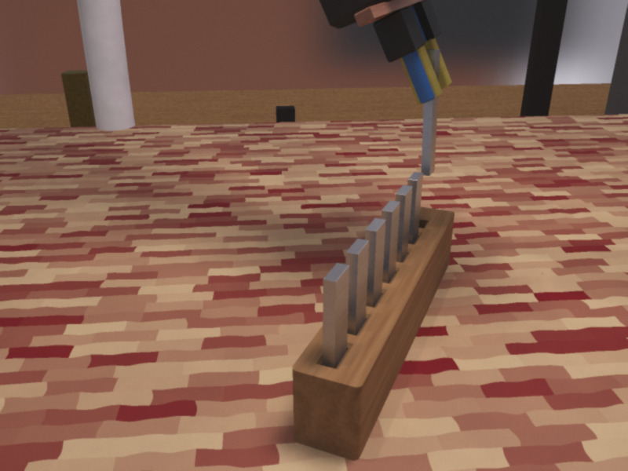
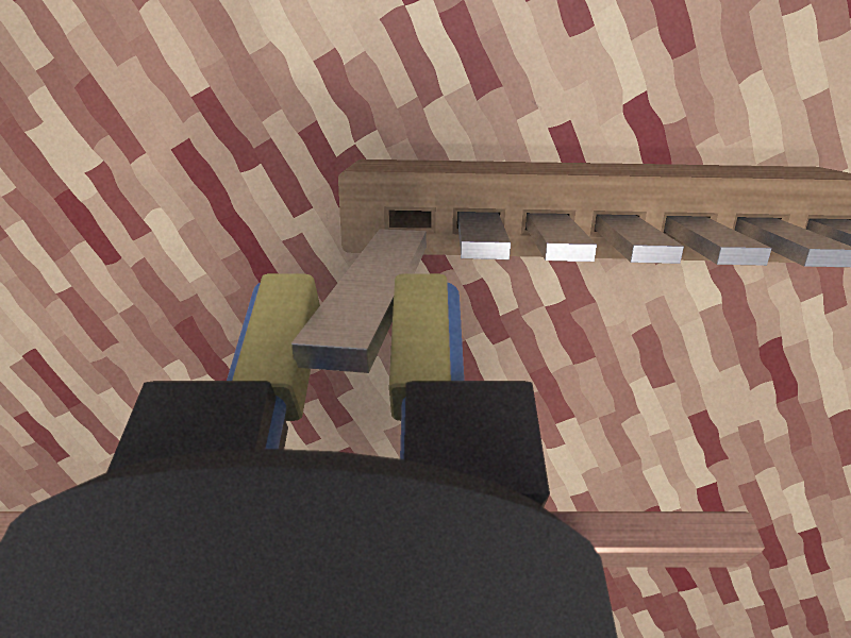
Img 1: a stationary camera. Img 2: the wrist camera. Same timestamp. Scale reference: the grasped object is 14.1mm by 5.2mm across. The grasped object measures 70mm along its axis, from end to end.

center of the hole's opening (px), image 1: (421,221)
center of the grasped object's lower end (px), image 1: (427,173)
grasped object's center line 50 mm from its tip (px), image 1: (431,86)
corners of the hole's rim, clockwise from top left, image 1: (419,216), (428,218), (423,227), (413,225)
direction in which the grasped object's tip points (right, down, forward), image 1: [0.02, 0.95, 0.30]
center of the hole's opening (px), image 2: (409,220)
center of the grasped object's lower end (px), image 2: (403,238)
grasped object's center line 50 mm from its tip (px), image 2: (359,310)
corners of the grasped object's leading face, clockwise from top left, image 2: (379,228), (426,230), (426,247), (380,245)
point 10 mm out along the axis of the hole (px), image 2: (407,226)
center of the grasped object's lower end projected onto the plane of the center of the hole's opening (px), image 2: (410,215)
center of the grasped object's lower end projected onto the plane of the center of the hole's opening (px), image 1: (423,222)
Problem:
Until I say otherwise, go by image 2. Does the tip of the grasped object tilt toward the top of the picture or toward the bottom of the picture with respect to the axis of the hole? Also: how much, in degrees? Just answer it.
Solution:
up, 3.6°
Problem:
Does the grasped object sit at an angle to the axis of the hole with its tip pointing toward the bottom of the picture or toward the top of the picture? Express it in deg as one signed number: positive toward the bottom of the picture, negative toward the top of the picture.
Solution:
-3.6
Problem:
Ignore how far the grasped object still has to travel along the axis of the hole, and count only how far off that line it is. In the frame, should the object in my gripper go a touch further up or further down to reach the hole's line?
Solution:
down
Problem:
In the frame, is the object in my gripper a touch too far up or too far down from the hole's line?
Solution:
up
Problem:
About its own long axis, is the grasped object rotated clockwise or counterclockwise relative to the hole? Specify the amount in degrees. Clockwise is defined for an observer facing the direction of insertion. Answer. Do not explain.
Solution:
counterclockwise, 0.7°
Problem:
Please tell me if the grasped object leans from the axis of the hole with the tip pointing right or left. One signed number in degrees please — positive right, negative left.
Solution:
6.3
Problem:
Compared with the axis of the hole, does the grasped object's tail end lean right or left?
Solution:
left
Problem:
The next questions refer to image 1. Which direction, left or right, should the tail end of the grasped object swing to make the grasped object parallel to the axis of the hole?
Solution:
right
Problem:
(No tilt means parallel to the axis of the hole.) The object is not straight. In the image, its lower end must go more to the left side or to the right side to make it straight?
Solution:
left
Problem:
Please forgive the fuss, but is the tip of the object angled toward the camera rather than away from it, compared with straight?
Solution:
Yes
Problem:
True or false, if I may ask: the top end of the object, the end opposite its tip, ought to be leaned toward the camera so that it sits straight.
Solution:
True
